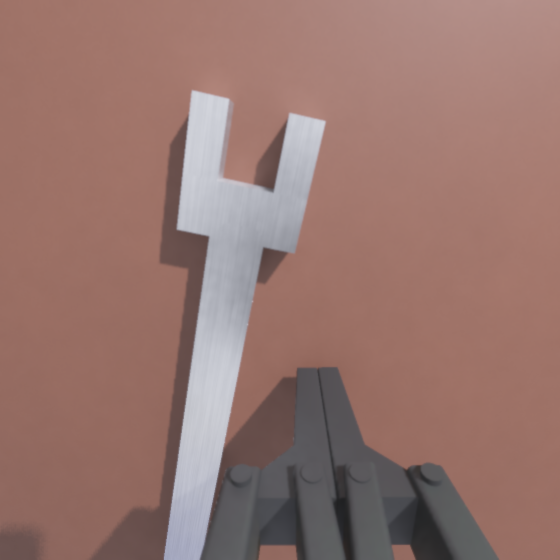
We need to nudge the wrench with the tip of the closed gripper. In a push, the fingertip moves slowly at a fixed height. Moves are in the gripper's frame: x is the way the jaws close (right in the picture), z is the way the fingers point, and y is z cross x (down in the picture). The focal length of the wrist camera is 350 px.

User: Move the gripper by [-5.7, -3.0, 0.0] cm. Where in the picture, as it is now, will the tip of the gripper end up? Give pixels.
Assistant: [132, 308]

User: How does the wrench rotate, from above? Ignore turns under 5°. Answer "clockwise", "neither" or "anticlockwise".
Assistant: anticlockwise

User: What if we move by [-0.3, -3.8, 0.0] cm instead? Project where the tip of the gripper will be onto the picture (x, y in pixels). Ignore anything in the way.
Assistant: [309, 280]

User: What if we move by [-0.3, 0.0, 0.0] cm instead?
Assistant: [309, 385]
